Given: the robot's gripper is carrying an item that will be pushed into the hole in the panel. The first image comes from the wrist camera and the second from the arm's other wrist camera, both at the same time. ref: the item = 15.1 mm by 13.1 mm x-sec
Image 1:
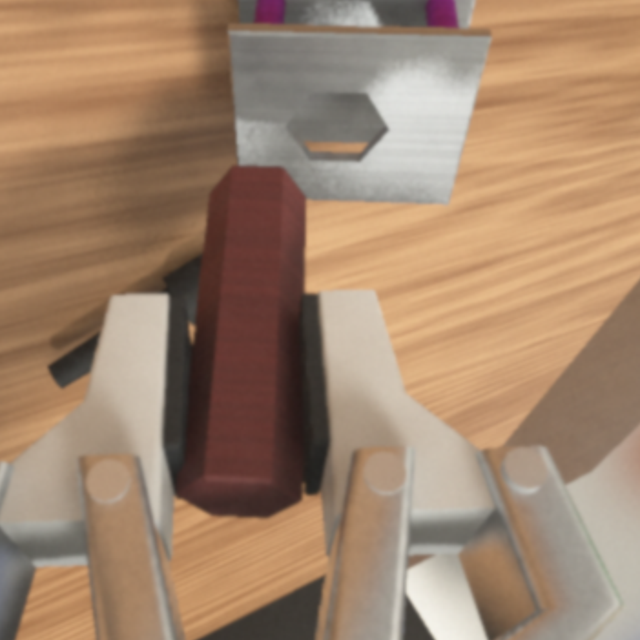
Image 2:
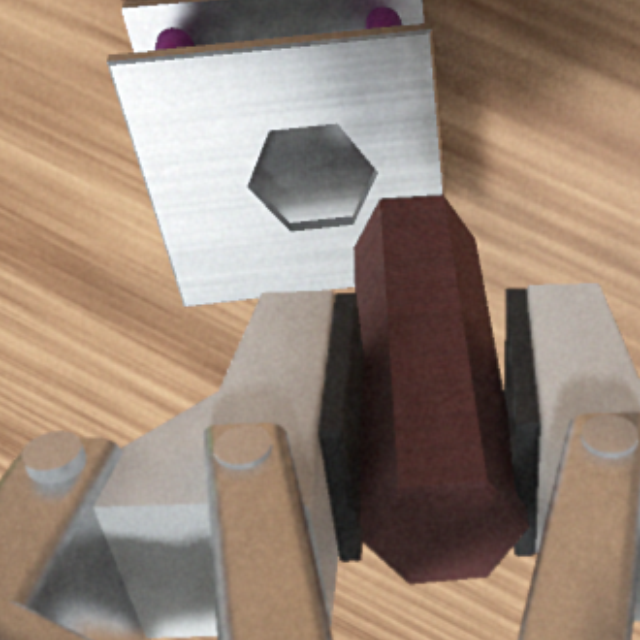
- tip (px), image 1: (257, 193)
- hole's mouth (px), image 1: (337, 128)
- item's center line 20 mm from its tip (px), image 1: (251, 300)
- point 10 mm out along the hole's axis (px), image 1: (336, 171)
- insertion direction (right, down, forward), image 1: [0.07, -0.80, 0.60]
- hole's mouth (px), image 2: (312, 179)
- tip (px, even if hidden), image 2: (414, 241)
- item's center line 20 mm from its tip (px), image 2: (425, 341)
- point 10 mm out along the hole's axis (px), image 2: (314, 220)
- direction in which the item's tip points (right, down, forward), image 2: [-0.11, -0.69, 0.72]
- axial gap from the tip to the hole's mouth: 16.0 mm
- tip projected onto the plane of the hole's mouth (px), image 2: (404, 174)
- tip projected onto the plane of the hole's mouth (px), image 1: (264, 123)
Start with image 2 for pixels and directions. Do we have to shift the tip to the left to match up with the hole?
yes
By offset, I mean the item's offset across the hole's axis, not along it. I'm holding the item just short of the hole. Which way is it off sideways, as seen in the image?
Right.
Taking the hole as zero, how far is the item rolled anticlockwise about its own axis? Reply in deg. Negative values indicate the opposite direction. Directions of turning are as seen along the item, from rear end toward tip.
-2
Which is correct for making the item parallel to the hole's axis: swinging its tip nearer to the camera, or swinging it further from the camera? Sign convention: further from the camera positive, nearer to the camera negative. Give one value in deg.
-1
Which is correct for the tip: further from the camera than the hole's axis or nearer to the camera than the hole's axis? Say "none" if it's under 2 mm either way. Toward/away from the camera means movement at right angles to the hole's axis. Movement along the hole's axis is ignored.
none
